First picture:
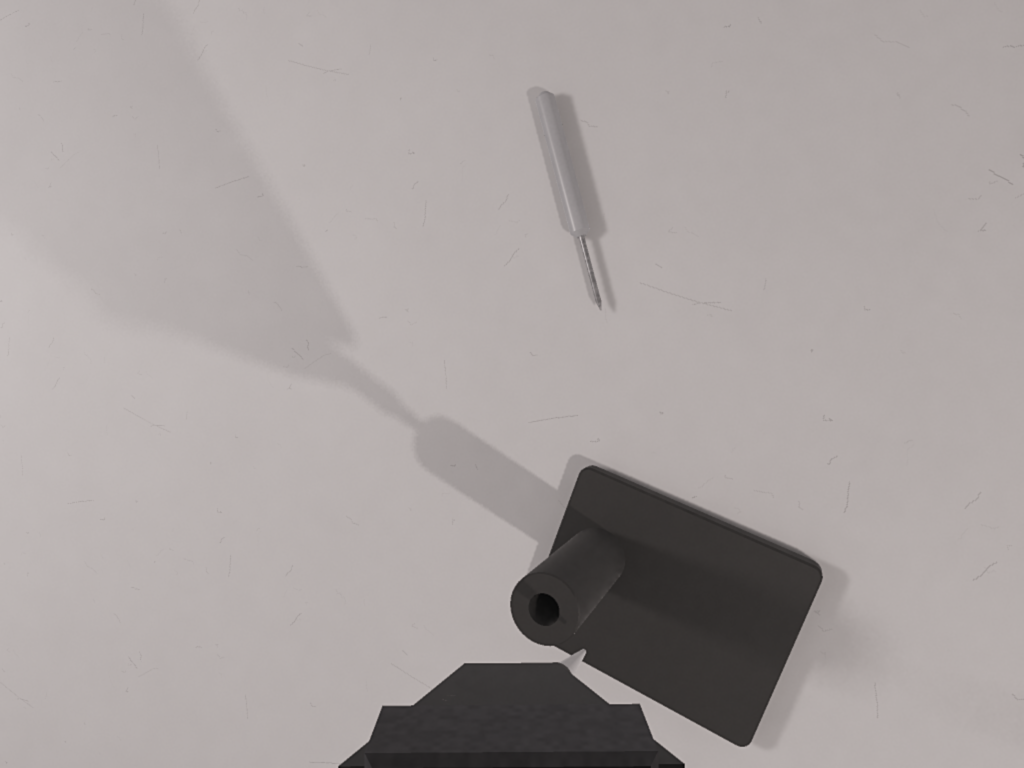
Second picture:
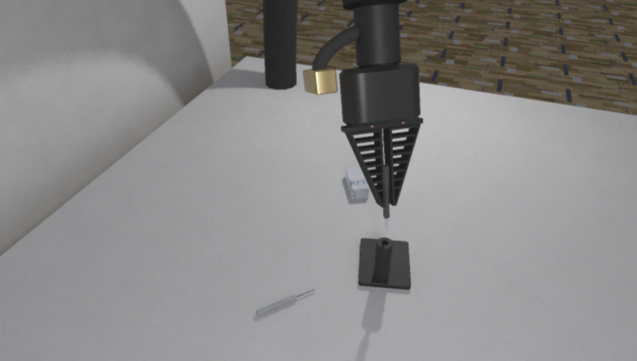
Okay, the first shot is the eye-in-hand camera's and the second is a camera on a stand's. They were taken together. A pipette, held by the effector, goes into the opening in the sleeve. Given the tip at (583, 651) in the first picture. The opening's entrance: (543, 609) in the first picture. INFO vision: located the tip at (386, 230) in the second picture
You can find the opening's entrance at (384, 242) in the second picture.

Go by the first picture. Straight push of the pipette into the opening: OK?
Not yet. Tilt the pipette's back end 6 degrees down in the image, pivoting on its tip. Shift the pipette 12.6 mm left and 6.2 mm up in the image. Then guide it straight in.
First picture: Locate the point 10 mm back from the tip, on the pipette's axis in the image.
(572, 663)
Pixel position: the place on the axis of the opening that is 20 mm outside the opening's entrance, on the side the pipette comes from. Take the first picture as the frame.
(515, 638)
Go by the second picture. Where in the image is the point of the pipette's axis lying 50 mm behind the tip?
(386, 196)
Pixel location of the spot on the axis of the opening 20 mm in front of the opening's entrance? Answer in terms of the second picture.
(386, 229)
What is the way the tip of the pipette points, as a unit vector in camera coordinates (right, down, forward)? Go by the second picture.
[0.09, 0.79, 0.60]
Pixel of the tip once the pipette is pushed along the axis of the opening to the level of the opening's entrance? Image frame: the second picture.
(386, 234)
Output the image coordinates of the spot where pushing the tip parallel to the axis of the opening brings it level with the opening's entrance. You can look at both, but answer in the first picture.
(591, 640)
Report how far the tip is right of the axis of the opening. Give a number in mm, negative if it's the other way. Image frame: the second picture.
0.3
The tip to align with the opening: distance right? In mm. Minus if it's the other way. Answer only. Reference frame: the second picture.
-0.3
